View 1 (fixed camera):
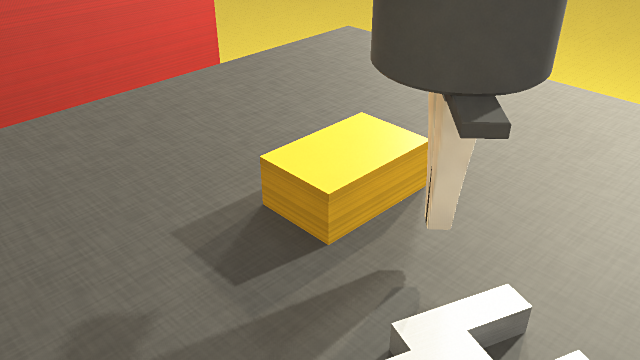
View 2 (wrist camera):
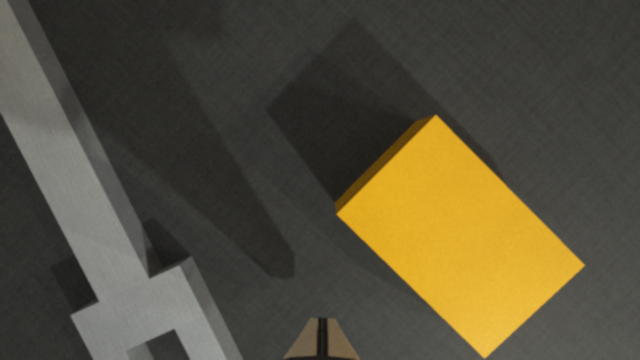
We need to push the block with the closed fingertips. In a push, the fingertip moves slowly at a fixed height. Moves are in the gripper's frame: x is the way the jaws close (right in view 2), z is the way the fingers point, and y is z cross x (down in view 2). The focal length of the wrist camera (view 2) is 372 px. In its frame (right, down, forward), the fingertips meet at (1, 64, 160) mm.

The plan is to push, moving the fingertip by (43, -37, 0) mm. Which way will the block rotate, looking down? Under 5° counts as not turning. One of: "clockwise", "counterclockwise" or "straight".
straight

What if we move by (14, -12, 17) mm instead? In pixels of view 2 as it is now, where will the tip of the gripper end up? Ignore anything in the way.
(352, 289)
